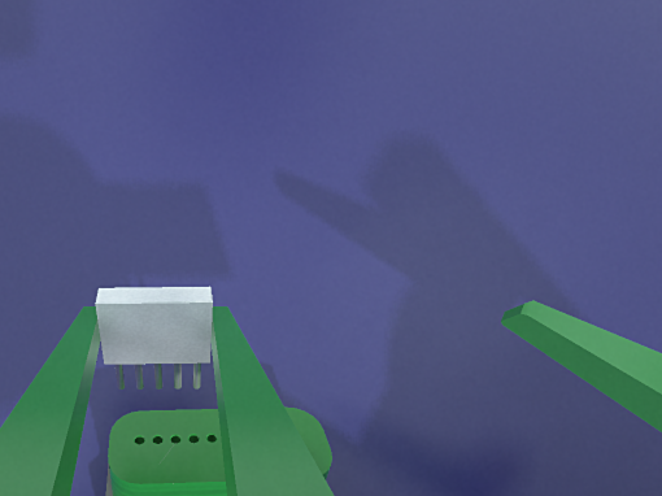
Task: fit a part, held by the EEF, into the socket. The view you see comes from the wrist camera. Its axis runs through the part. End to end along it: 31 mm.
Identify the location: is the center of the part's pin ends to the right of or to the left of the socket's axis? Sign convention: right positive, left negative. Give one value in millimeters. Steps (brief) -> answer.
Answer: Leading end at (158, 386), socket at (175, 438)
Gap along the axis ≈ 15.8 mm
Pushed straight in, it lands at (159, 425)
Its miss has a component of 16.1 px left
Scale that way ≈ 3.51 px/mm
Offset = 16.1 / 3.51 = 4.6 mm
Final answer: -4.6
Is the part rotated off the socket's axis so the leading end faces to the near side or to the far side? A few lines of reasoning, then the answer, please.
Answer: If it were straight, the part would be seen about 45° from end-on
It's seen about 43° from end-on
Its back end leans 45 - 43 = 2° to the near side, so its leading end points to the far side
Final answer: far side
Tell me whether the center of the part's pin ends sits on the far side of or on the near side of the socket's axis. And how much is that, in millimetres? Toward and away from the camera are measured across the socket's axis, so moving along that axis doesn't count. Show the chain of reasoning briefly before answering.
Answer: Leading end at (158, 386), socket at (175, 438)
Gap along the axis ≈ 15.8 mm
Pushed straight in, it lands at (159, 425)
Its miss has a component of 13.2 px to the far side
Scale that way ≈ 2.78 px/mm
Offset = 13.2 / 2.78 = 4.7 mm
Final answer: far side, 4.7 mm
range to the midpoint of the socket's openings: 13.9 cm
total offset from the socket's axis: 6.6 mm
